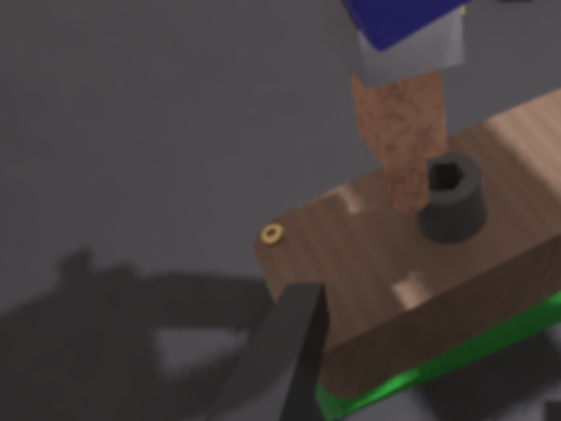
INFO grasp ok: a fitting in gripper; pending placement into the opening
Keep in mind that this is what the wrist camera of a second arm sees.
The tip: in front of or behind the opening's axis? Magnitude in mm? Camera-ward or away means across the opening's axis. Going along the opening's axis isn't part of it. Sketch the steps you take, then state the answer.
Tip at (410, 202), opening at (443, 176)
Gap along the axis ≈ 0.9 mm
Pushed straight in, it lands at (411, 204)
Its miss has a component of 19.9 px toward the viewer
Scale that way ≈ 3.54 px/mm
Offset = 19.9 / 3.54 = 5.6 mm
Answer: 5.6 mm in front
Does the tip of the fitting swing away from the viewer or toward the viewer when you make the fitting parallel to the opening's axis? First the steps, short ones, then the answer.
Tip at (410, 202)
30 mm back along its center line: (392, 65)
If it were straight, that would be at (377, 82)
The difference has a component of 16.3 px away from the viewer
At about 3.34 px/mm, that's 16.3 / 3.34 = 4.9 mm
Its back end leans asin(4.9 / 30) = 9° that way, so its tip points toward the viewer
Answer: away
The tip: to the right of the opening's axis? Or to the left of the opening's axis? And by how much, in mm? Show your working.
Tip at (410, 202), opening at (443, 176)
Gap along the axis ≈ 0.9 mm
Pushed straight in, it lands at (411, 204)
Its miss has a component of 38.2 px to the left
Scale that way ≈ 4.99 px/mm
Offset = 38.2 / 4.99 = 7.7 mm
Answer: 7.7 mm left
